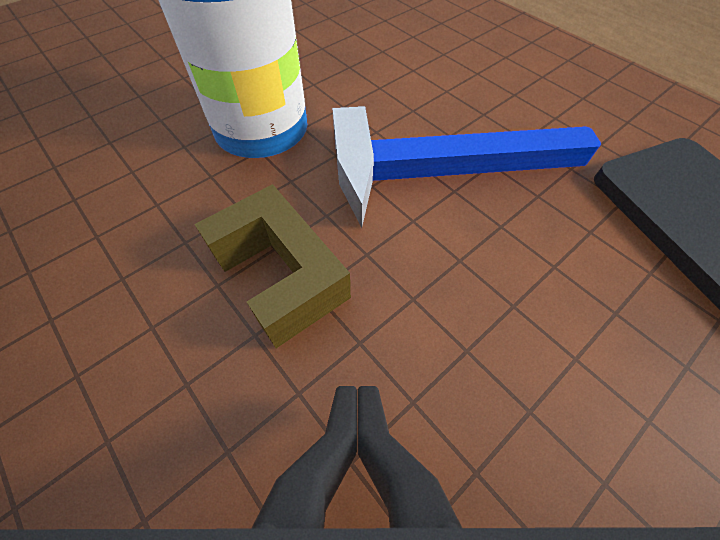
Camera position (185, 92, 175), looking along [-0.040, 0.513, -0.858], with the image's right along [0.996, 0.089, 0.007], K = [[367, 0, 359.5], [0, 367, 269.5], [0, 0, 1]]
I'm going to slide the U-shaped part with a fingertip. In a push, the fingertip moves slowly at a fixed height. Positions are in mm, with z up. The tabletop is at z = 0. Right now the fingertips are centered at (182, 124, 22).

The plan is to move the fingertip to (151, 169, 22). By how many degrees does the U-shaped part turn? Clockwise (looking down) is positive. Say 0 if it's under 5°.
0

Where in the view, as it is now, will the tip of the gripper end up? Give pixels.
(301, 291)

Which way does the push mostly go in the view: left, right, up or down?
up

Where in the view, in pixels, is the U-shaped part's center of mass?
(281, 257)

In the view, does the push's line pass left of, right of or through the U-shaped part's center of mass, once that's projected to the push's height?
Through it

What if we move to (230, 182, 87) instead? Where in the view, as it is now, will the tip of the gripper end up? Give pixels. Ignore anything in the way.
(521, 185)

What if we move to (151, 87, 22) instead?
(260, 498)

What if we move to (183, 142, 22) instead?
(363, 353)

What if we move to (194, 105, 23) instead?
(385, 452)
